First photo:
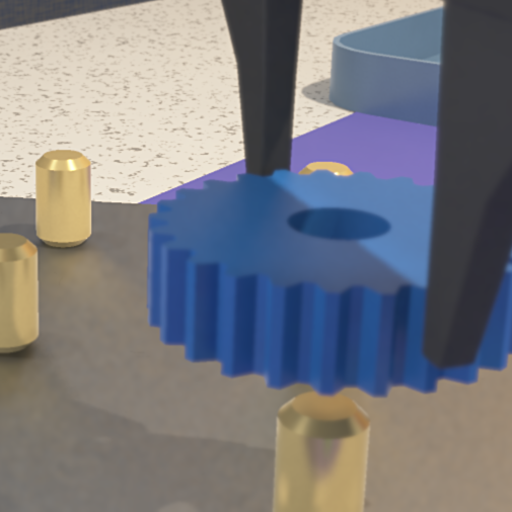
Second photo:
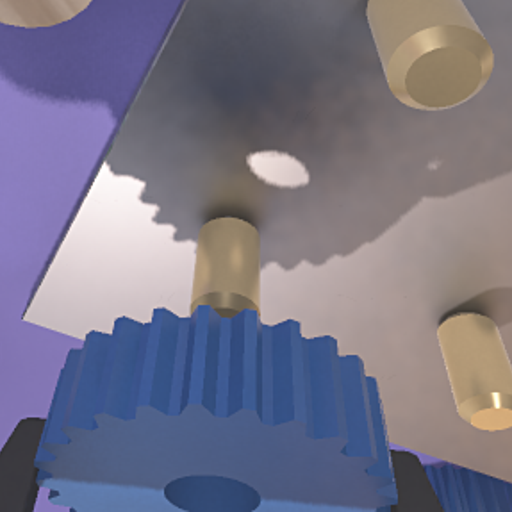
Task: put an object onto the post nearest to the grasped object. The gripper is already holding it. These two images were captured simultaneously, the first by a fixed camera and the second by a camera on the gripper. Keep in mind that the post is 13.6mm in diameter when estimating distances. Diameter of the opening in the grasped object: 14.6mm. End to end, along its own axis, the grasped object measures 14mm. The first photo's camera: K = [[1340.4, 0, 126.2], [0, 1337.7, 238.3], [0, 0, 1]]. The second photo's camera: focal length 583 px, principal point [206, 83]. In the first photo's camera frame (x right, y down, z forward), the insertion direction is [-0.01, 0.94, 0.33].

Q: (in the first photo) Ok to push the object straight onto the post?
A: Yes. It's lined up and straight, so push it straight on.
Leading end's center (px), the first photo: [333, 314]
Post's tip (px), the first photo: [324, 405]
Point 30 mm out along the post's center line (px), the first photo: [336, 213]
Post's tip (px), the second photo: [224, 322]
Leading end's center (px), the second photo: [217, 402]
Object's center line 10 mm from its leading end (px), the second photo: [213, 467]
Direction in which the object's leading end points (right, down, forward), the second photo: [0.08, -0.57, 0.82]
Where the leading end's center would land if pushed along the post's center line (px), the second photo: [222, 323]
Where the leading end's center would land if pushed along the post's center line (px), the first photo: [327, 406]
